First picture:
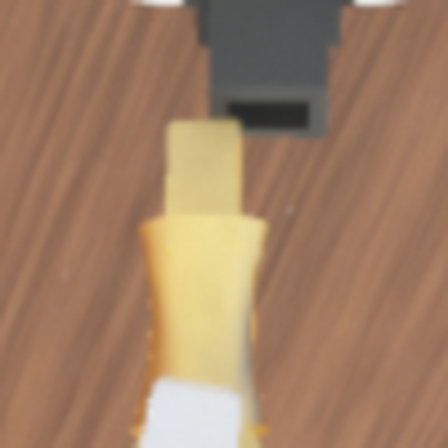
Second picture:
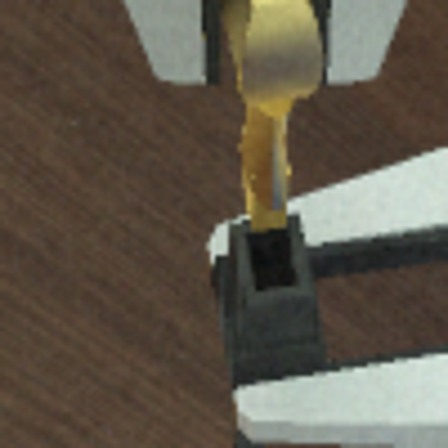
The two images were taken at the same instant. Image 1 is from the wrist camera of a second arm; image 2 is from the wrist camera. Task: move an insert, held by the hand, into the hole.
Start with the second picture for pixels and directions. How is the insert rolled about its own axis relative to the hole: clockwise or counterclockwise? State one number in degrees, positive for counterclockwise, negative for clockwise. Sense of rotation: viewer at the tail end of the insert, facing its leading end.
2
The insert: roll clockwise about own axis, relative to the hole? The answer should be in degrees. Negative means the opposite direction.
-2
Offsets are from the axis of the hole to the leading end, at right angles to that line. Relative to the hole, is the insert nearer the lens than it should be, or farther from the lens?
Farther
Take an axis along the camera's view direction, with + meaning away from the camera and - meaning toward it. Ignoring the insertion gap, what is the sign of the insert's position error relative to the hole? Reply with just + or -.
+
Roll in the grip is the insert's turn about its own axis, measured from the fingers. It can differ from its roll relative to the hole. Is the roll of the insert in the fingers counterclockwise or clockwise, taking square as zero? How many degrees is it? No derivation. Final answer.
11° counterclockwise
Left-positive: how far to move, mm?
-1.1 mm
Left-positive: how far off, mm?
1.1 mm
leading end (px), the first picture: (205, 130)
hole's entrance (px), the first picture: (268, 115)
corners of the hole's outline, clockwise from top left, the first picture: (228, 100), (309, 101), (308, 129), (228, 129)
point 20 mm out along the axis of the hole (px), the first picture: (268, 310)
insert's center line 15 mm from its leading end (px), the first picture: (202, 276)
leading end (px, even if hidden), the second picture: (263, 207)
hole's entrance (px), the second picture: (271, 258)
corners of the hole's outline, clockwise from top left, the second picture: (245, 232), (286, 226), (297, 284), (256, 290)
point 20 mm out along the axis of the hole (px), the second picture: (275, 174)
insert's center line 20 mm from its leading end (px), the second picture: (266, 117)
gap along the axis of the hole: 1.6 mm
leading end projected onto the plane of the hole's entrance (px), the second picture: (263, 213)
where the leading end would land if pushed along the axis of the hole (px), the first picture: (205, 115)
